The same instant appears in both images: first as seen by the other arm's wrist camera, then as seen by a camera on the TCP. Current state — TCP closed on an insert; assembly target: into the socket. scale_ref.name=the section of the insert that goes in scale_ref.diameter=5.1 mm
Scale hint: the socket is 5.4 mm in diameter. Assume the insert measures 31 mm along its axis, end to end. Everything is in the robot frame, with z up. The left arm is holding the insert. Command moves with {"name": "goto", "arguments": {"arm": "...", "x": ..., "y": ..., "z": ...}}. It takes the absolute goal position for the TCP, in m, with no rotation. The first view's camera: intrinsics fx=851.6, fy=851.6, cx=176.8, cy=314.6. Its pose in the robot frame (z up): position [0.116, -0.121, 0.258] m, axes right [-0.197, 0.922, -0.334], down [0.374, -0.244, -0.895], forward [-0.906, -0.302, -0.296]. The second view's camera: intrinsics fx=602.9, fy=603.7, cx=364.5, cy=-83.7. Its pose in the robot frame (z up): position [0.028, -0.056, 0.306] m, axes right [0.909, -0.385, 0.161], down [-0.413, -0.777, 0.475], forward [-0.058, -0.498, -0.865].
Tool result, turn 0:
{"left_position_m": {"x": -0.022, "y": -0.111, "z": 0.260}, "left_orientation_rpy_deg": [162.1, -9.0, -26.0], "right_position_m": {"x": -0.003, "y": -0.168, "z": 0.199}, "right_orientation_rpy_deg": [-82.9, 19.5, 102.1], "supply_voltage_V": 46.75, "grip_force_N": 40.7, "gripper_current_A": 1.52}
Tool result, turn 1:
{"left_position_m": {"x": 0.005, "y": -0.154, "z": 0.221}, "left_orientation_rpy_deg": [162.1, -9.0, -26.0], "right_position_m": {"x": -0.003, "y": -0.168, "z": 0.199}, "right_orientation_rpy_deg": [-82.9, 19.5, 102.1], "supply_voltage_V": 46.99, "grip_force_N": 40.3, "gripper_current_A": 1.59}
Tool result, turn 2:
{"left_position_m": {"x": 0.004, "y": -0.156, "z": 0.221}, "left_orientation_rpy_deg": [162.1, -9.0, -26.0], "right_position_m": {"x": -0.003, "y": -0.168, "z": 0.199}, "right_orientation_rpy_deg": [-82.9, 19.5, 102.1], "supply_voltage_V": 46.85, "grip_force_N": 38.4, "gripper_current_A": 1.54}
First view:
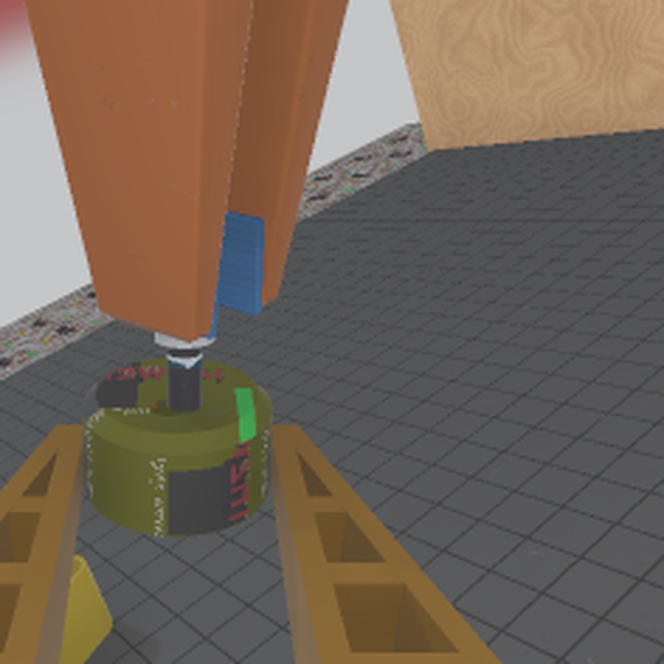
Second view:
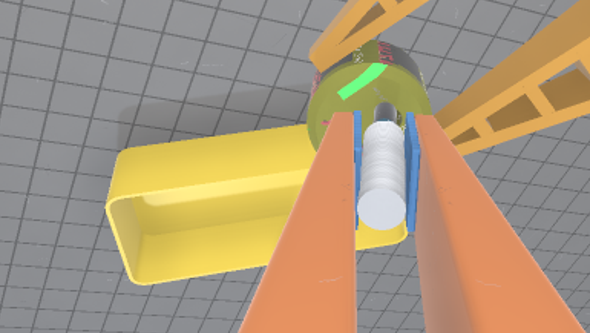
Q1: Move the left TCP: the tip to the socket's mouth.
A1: {"name": "goto", "arguments": {"arm": "left", "x": 0.004, "y": -0.158, "z": 0.222}}
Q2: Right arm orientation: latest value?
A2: [-82.9, 19.5, 102.1]
